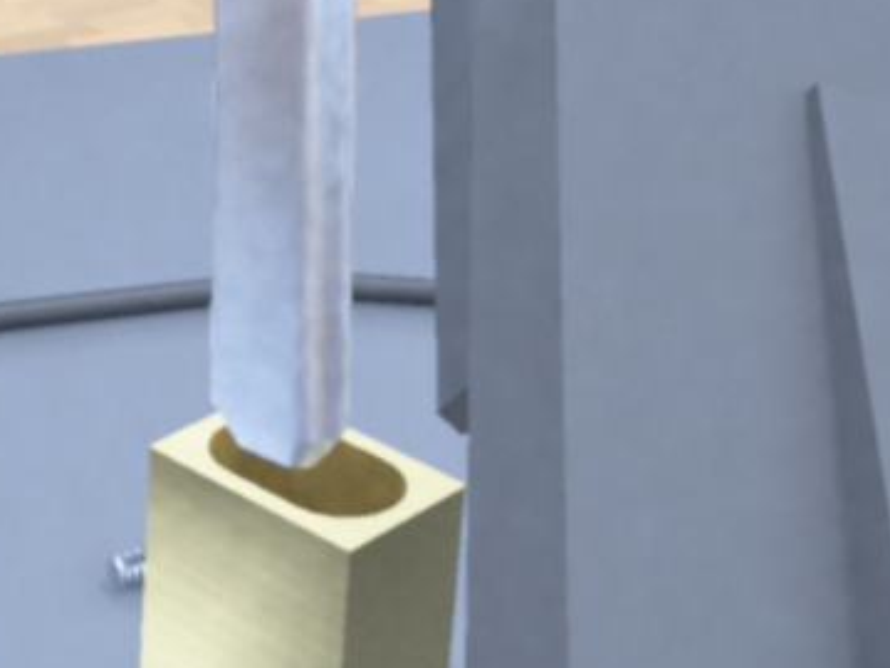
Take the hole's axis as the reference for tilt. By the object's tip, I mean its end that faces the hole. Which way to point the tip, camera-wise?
Away from the camera.

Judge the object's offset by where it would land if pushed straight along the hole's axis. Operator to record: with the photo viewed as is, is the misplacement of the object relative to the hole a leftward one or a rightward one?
Leftward

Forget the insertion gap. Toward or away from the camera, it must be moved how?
Away from the camera

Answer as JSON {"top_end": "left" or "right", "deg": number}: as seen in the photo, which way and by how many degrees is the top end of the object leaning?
{"top_end": "left", "deg": 2.4}

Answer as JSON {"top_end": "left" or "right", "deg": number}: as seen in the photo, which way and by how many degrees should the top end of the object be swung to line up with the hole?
{"top_end": "right", "deg": 2.4}

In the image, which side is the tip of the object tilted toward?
Right
